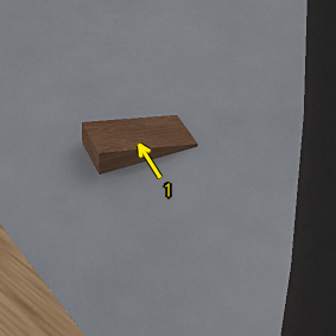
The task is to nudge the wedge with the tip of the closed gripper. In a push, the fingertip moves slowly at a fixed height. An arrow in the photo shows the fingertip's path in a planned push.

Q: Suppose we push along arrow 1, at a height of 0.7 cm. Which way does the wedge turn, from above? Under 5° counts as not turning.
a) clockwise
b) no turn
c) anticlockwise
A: c
